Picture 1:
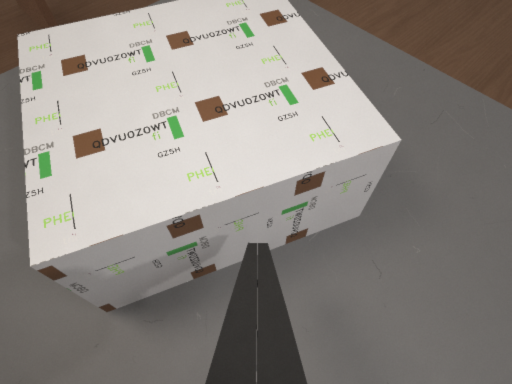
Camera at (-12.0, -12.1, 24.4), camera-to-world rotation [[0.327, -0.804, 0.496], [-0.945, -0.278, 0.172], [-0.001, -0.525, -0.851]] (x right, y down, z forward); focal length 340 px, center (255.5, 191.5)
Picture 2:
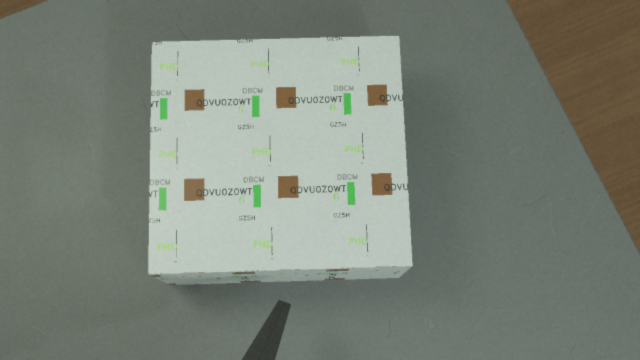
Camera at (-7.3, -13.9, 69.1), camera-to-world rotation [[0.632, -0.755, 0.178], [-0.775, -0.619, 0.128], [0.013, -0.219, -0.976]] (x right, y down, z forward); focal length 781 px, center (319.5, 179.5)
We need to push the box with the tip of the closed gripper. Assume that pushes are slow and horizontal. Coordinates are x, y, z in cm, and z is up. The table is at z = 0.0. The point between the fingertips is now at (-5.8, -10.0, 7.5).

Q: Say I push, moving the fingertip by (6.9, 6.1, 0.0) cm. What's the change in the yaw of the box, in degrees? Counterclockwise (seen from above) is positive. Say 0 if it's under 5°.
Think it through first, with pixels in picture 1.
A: The push goes from (257, 255) to (203, 132).
In picture 1, it goes mostly up.
The center of mass is at (197, 130). Projected to the push's height, it's at (191, 102).
The push's line passes through the center of mass.
Pushing up, through the center of mass, slides it with almost no turn.
Answer: 0
